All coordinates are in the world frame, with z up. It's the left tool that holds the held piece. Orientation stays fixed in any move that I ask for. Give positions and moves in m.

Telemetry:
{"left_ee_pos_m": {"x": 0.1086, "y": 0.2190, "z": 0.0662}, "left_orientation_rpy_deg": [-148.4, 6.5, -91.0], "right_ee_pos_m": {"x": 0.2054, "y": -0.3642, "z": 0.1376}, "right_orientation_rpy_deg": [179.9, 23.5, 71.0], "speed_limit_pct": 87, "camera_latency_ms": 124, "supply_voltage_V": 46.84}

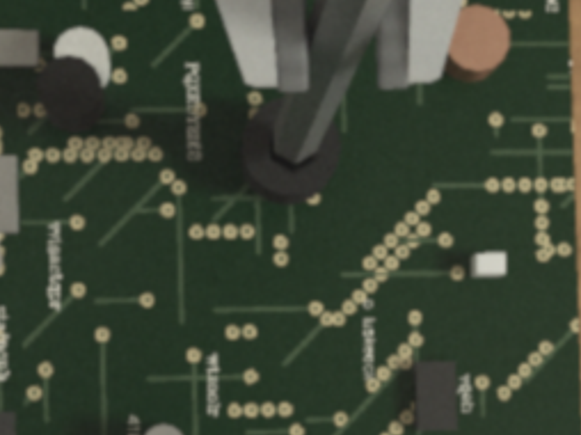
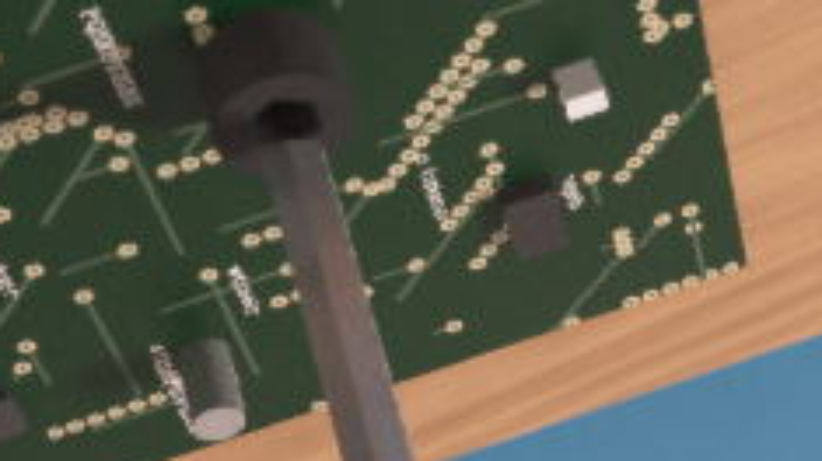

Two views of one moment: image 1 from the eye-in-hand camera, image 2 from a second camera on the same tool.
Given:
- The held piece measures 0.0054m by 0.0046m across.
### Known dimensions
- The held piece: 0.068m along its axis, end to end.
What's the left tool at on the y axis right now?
0.2190
